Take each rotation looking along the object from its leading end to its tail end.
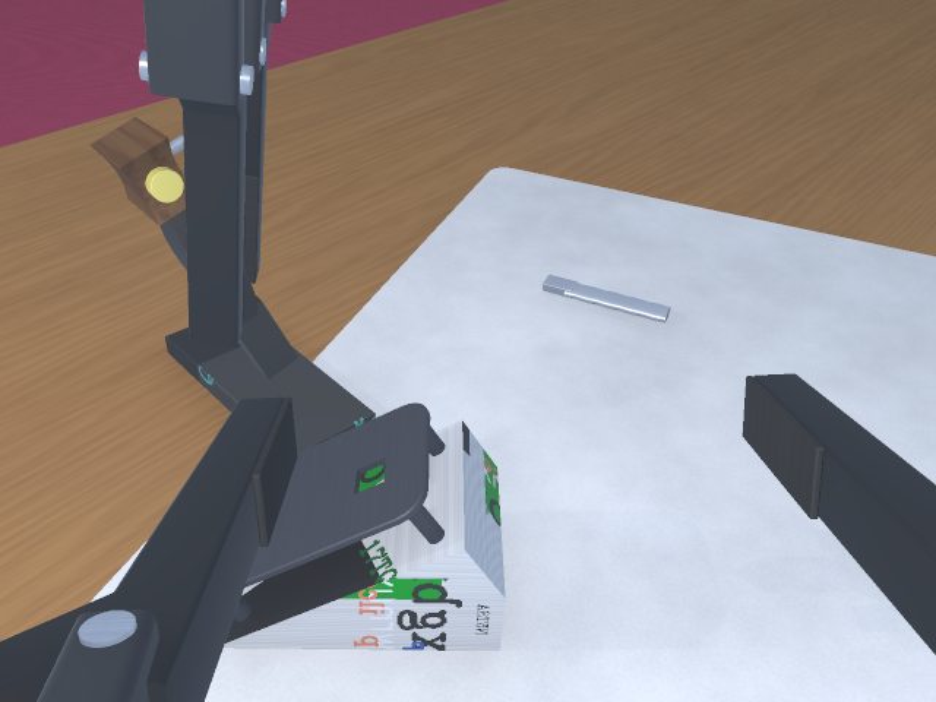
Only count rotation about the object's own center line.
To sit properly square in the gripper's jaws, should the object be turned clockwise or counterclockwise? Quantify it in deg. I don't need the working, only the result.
counterclockwise, 32.3°
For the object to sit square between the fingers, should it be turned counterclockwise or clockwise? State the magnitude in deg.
counterclockwise, 32.3°
